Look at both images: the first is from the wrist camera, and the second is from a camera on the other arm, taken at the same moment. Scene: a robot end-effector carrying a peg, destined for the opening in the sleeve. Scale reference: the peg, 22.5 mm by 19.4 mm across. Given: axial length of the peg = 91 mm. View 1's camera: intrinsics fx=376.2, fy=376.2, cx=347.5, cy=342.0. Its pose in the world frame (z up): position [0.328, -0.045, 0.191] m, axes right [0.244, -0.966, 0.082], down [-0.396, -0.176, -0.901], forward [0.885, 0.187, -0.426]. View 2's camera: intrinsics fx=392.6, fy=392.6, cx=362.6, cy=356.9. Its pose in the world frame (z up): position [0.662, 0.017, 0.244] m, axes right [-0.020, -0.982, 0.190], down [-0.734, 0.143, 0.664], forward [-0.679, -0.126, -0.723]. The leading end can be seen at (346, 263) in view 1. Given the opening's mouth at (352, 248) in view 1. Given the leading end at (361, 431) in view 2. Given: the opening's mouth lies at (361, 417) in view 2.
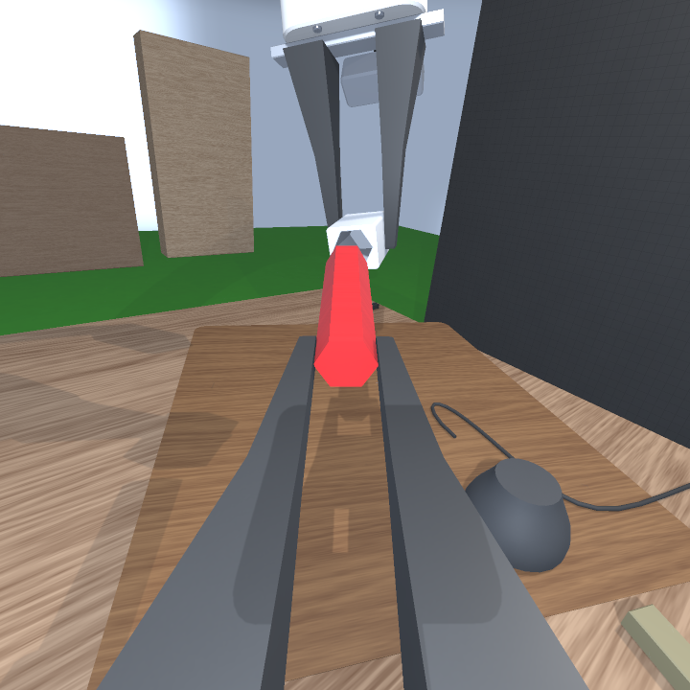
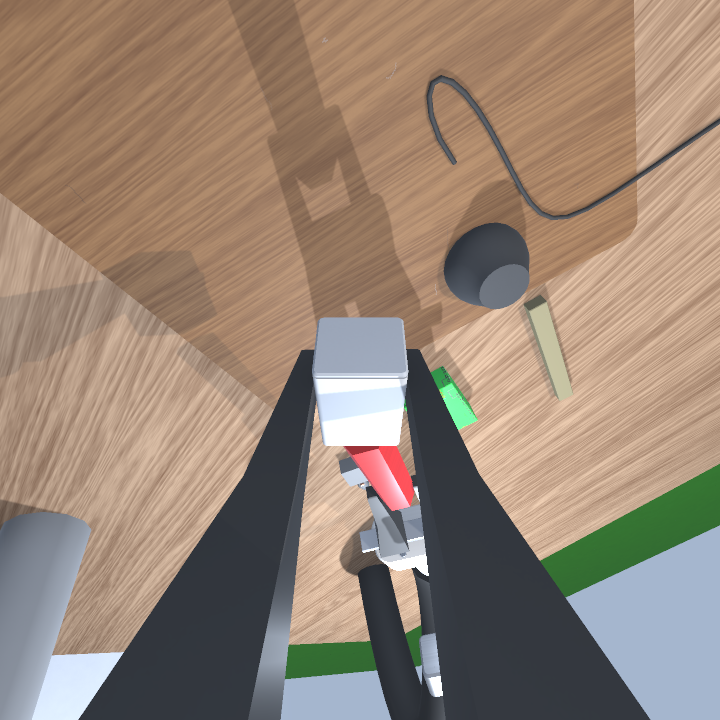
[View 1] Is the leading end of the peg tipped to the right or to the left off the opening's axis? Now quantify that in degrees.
left, 14°
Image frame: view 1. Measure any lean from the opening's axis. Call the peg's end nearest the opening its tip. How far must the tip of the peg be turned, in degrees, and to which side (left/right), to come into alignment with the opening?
14 degrees, right
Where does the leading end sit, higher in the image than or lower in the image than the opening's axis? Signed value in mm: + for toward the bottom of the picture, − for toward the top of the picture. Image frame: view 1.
3.5
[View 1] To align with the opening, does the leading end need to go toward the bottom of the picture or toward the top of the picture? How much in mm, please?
up, 3.5 mm
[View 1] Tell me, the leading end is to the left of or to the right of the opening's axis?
right
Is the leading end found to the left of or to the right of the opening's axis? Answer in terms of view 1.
right
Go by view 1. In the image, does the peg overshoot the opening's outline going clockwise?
Yes.
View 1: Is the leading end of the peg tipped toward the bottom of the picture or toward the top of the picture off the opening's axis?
up
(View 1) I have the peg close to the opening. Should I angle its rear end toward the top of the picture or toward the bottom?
Top
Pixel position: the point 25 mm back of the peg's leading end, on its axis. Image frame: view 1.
(346, 282)
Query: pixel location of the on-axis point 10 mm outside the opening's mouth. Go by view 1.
(348, 253)
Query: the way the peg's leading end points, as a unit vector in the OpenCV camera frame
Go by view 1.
[0.00, -0.56, 0.83]
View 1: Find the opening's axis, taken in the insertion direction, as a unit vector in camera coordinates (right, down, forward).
[0.25, -0.48, 0.84]
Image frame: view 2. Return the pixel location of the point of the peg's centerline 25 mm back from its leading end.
(374, 452)
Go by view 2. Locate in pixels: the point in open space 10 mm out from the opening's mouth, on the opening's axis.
(361, 431)
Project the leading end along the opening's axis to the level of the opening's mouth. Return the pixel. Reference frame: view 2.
(361, 409)
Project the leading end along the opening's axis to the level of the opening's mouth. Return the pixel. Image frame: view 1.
(353, 254)
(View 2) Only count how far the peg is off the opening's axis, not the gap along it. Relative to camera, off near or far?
Far
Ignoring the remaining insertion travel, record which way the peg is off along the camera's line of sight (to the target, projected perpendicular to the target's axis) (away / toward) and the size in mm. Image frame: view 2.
Away, 3.6 mm
